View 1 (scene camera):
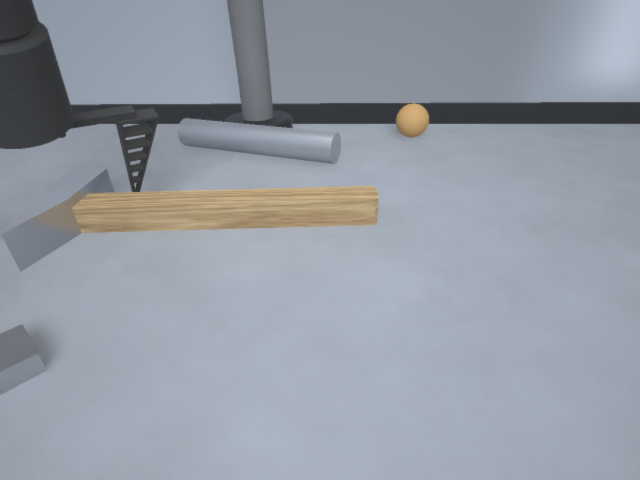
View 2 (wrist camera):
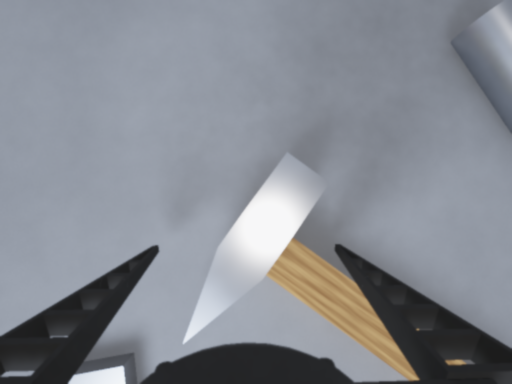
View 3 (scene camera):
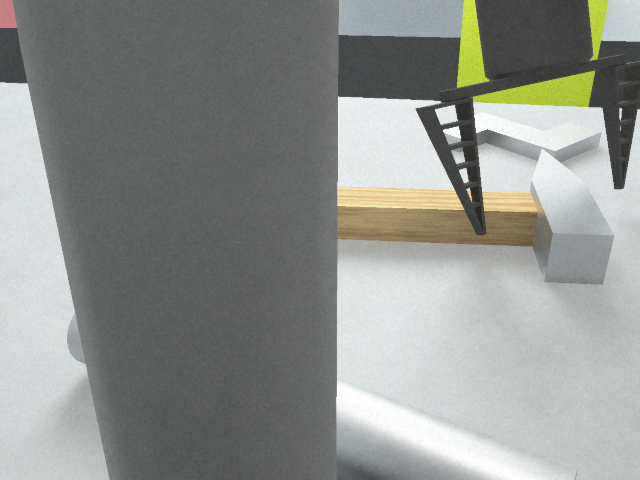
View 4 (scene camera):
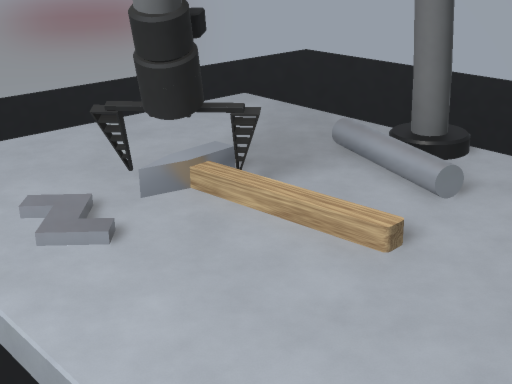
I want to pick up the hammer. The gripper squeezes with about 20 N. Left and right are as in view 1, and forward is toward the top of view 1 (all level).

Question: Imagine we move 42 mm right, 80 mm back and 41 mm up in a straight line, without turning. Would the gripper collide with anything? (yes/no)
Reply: yes
